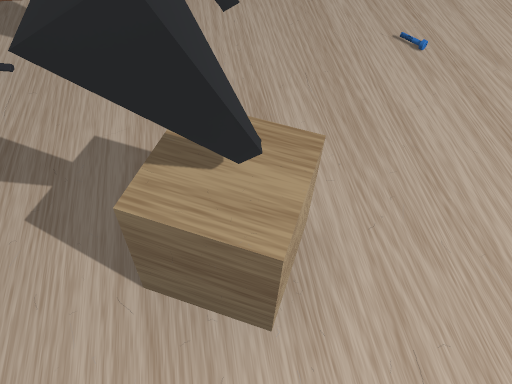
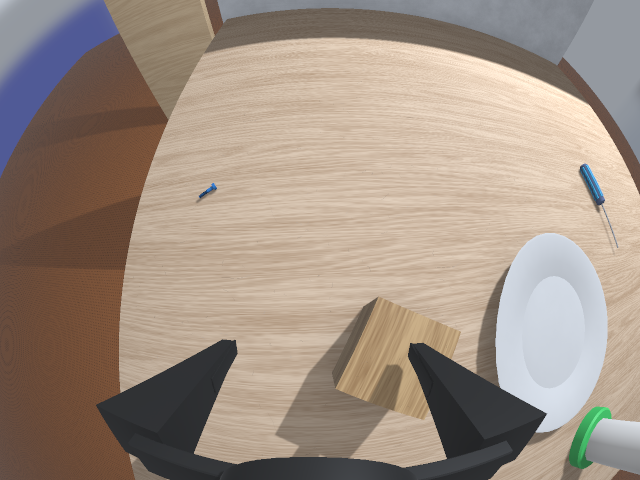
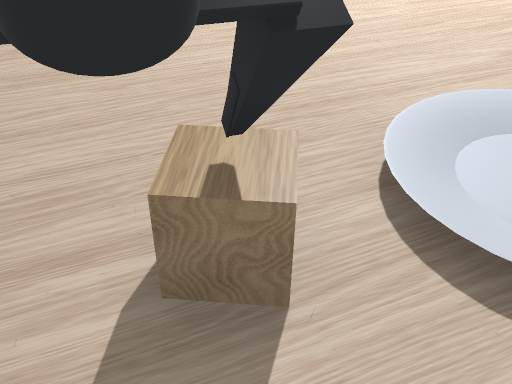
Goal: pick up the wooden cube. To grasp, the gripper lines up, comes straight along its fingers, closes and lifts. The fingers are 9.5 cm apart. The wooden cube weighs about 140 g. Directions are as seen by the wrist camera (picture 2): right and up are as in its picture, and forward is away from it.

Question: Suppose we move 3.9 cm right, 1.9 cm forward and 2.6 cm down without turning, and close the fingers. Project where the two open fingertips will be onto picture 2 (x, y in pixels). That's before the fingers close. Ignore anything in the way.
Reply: (309, 373) and (447, 365)

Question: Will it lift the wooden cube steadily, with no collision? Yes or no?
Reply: Yes
